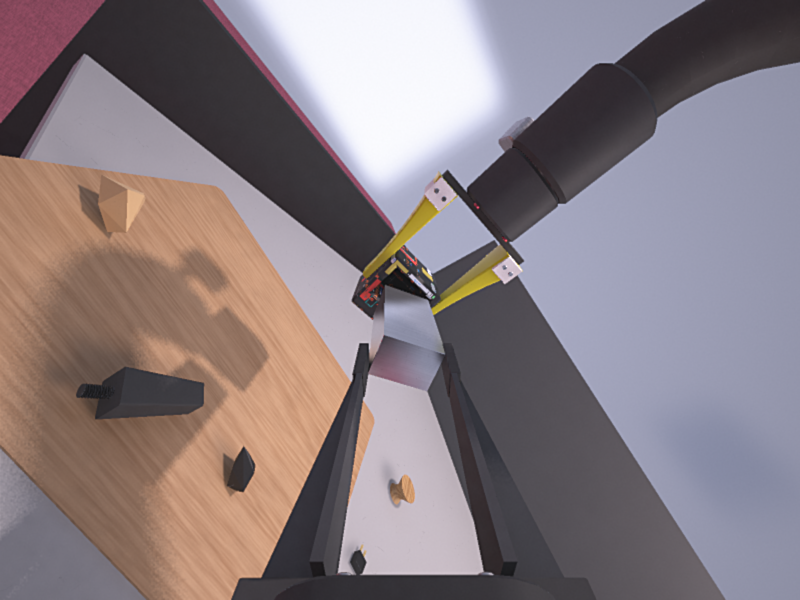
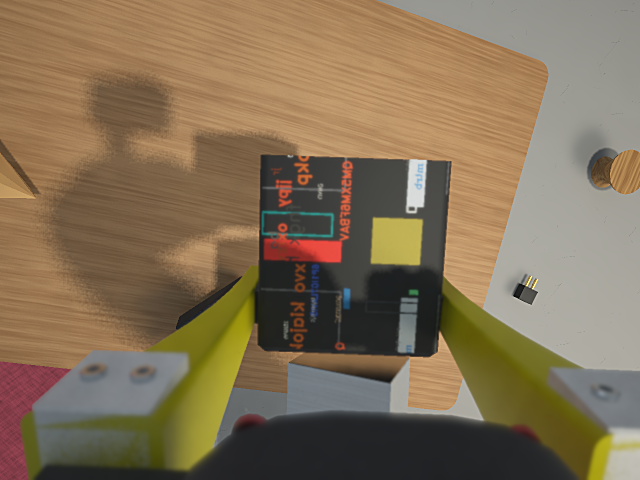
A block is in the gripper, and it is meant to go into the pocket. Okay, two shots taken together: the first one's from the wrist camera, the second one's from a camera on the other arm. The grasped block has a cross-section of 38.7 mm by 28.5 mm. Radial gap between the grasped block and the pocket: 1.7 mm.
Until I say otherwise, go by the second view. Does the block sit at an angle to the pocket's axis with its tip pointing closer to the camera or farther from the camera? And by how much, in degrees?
3 deg farther

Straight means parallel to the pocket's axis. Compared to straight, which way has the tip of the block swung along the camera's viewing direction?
Away from the camera

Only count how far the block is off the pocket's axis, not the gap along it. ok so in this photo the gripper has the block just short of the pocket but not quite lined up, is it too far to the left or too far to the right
too far to the right

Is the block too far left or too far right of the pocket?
right

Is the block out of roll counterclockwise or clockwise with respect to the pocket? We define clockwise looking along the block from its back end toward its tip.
Counterclockwise

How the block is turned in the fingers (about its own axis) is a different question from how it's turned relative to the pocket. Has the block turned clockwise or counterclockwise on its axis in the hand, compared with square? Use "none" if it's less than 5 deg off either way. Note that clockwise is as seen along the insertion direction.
Clockwise

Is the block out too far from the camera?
Yes

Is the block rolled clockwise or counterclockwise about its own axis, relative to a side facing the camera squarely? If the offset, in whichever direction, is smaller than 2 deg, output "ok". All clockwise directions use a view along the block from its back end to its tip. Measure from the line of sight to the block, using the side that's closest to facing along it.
Counterclockwise
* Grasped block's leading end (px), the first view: (400, 307)
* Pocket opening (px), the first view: (400, 295)
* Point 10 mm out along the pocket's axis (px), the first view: (400, 300)
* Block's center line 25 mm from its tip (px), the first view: (402, 320)
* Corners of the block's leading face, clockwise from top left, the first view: (385, 285), (428, 300), (415, 328), (373, 314)
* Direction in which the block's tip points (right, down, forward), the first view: [-0.04, -0.38, 0.93]
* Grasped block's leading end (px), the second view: (351, 359)
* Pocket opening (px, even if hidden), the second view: (342, 331)
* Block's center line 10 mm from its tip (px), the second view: (350, 385)
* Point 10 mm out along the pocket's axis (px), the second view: (341, 357)
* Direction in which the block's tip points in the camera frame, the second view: [0.03, -1.00, -0.07]
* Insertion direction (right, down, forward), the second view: [0.03, -0.99, -0.12]
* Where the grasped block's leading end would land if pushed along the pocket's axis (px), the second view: (352, 328)
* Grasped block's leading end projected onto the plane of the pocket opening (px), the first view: (400, 301)

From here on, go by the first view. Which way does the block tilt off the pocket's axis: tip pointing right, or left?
Left

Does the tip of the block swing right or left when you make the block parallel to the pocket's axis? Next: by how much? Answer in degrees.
2 deg right
